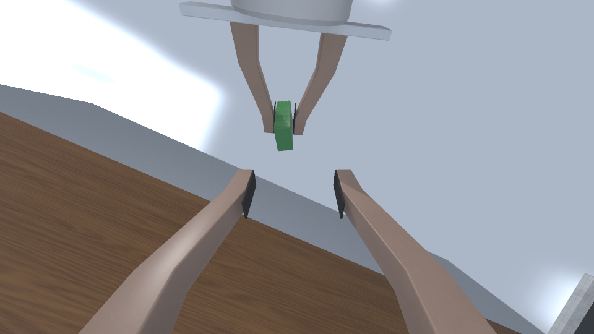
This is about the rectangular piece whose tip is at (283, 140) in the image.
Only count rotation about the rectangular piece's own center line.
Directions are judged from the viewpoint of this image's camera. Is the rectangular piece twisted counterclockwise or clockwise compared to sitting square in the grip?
counterclockwise
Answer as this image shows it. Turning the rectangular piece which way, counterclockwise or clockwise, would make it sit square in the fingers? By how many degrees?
clockwise, 10.5°
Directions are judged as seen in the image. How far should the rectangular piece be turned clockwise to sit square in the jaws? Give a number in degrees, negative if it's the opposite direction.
10.5
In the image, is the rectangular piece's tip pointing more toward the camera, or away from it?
toward
